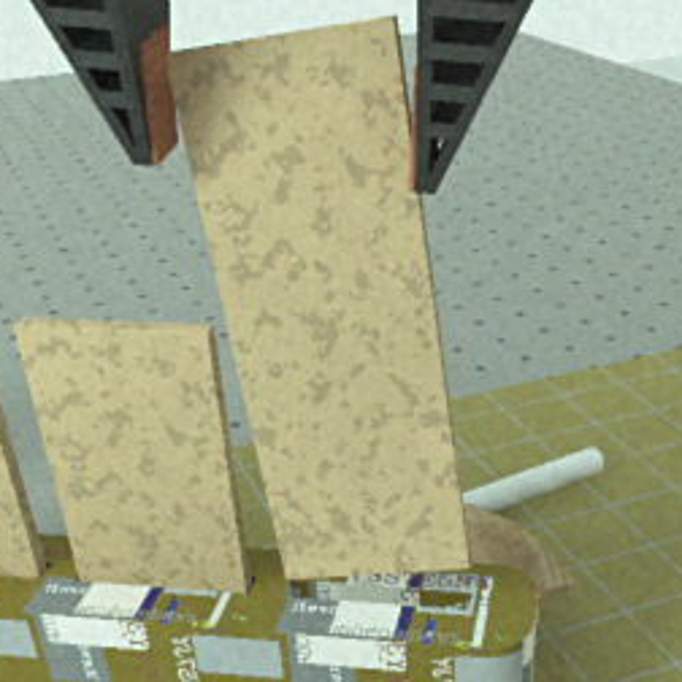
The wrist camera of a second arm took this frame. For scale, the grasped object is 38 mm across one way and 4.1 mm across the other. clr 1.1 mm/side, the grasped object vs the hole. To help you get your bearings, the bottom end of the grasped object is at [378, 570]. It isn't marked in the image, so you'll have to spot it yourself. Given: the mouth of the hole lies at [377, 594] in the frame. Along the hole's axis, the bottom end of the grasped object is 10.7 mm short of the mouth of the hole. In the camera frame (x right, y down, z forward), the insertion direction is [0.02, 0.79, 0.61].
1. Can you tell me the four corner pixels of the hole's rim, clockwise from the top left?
[289, 579], [472, 592], [469, 610], [282, 596]
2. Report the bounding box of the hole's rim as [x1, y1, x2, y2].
[282, 579, 472, 610]
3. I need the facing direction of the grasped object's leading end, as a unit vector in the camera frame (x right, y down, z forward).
[0.14, 0.86, 0.49]
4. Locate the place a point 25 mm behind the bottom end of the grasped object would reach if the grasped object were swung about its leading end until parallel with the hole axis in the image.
[372, 462]
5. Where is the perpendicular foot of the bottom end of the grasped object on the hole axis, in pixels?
[375, 553]
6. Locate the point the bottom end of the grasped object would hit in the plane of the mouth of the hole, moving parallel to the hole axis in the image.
[380, 612]
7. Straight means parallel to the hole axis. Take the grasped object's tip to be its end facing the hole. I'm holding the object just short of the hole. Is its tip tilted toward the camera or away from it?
Toward the camera.
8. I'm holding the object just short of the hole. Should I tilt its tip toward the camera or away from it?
Away from the camera.
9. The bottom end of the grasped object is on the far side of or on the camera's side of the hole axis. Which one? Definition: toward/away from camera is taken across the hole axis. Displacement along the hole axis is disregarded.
Camera's side
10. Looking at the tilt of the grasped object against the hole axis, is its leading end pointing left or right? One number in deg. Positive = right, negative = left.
6
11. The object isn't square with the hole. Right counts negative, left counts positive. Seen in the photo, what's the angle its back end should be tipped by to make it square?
-6°
